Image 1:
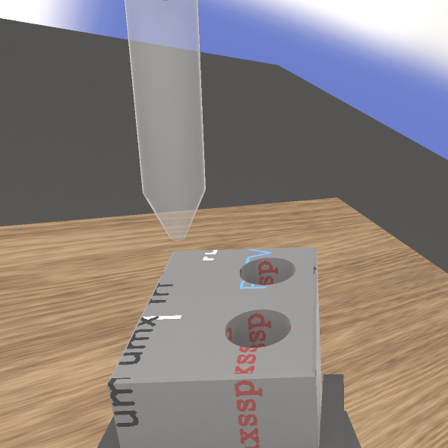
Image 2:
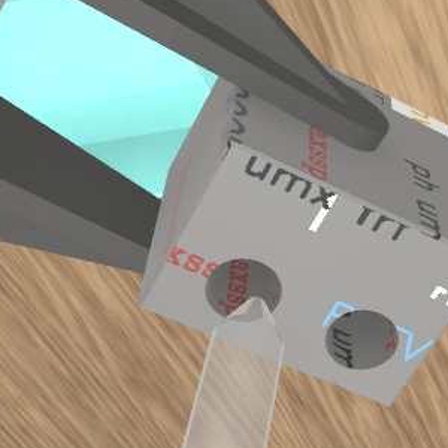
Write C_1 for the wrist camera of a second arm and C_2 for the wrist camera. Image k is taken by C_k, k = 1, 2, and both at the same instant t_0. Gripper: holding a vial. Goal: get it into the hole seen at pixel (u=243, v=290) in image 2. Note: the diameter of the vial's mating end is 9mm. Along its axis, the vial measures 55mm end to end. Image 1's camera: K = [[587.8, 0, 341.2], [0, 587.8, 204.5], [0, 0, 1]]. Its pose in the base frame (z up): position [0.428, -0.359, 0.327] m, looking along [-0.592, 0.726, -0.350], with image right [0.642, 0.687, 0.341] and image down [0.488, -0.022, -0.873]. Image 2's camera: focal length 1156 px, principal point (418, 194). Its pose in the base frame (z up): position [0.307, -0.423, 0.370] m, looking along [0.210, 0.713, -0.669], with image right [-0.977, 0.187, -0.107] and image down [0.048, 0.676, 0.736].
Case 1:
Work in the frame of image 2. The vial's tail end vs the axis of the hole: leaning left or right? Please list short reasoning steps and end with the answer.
Leading end at (256, 303)
20 mm back along its center line: (233, 408)
If it were straight, that would be at (248, 404)
The difference has a component of 14.8 px left
At about 8.78 px/mm, that's 14.8 / 8.78 = 1.7 mm
Its tail end leans asin(1.7 / 20) = 5° that way, so its leading end points right
Answer: left
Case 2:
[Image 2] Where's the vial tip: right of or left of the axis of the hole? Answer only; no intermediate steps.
right
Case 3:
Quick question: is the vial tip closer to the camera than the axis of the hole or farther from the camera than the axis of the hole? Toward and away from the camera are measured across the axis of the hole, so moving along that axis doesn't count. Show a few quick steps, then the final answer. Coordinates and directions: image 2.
Image 2: leading end at (256, 303), hole at (243, 290)
Image 1: leading end at (177, 237), hole at (258, 327)
Let g be the gap along the axis, d the offset away from image 2's camera, and s the offset to the right in image 2
s ≈ 1.9 mm
In image 2 it looks 1.5 mm out along the axis: 0.57 g + 0.82 d - 0.01 s = 1.5
In image 1 it looks 15.0 mm out along the axis: 0.83 g + 0.14 d + 0.54 s = 15.0
Solving: g = 18.7 mm, d = -11.2 mm
Answer: closer
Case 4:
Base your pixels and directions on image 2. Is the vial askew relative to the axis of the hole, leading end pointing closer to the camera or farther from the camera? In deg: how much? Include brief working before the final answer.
Leading end at (256, 303)
20 mm back along its center line: (233, 408)
If it were straight, that would be at (248, 404)
The difference has a component of 6.3 px farther from the camera
At about 6.77 px/mm, that's 6.3 / 6.77 = 0.9 mm
Its tail end leans asin(0.9 / 20) = 3° that way, so its leading end points closer to the camera
Answer: closer, 3°
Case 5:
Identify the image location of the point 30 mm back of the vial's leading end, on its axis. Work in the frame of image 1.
(164, 39)
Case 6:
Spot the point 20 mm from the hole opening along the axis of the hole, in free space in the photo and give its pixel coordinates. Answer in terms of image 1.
(249, 221)
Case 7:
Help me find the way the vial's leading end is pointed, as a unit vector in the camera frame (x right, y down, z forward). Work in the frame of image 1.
[-0.06, 0.90, 0.44]
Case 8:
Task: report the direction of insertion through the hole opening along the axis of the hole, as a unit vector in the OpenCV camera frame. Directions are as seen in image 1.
[0.01, 0.92, 0.38]
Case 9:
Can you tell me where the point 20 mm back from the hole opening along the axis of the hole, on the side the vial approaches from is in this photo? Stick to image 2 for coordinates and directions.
(235, 375)
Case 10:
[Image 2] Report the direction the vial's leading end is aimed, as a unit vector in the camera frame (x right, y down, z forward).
[0.01, -0.53, 0.85]
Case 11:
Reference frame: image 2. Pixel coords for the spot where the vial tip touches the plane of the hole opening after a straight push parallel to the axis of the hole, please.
(262, 228)
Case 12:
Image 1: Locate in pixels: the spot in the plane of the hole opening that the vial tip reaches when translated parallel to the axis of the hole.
(191, 338)
